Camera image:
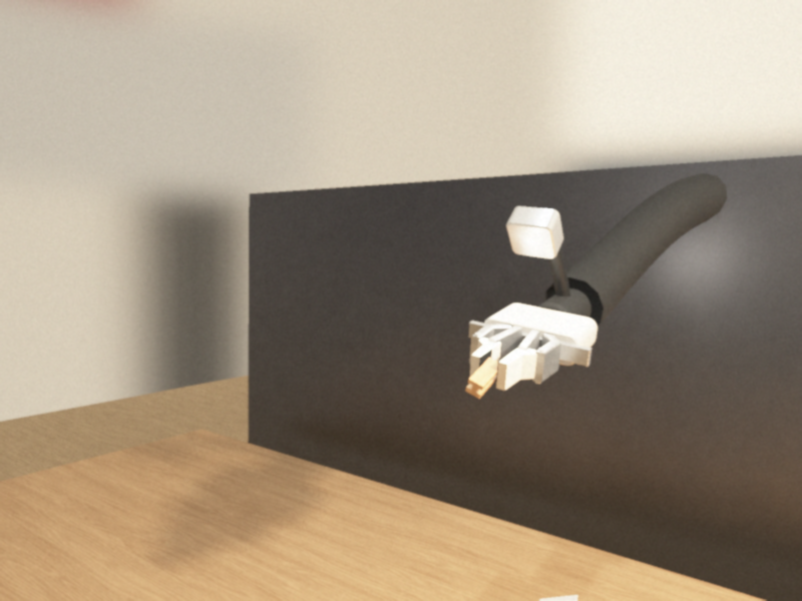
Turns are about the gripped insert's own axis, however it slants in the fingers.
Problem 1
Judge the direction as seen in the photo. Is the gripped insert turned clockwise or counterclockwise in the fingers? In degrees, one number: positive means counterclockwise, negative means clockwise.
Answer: -16
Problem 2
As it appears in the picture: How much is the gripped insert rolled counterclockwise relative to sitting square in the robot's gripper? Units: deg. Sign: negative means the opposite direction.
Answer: -16
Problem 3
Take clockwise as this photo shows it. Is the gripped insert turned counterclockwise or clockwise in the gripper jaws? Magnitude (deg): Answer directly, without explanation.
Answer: Clockwise, 16°
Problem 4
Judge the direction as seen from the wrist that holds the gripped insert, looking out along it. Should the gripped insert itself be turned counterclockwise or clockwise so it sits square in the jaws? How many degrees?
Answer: Clockwise, 16°
